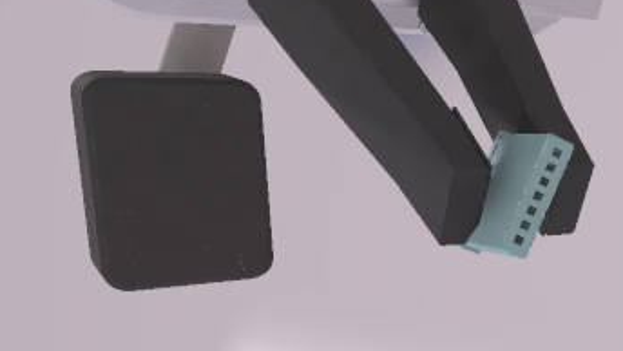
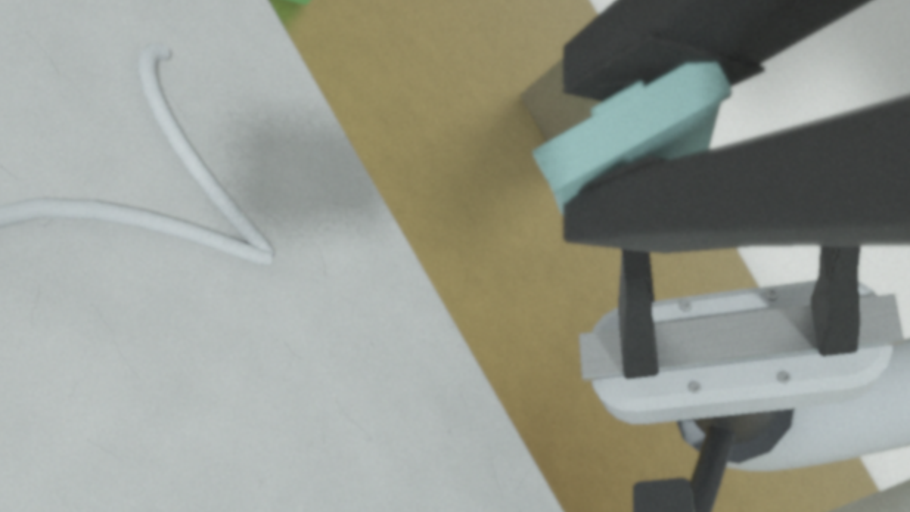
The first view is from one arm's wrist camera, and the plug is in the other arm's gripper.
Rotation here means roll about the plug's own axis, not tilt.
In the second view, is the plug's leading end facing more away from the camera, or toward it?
away
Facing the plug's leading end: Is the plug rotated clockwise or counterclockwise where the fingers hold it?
clockwise
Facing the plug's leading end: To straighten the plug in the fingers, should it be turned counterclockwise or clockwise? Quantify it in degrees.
28 deg counterclockwise
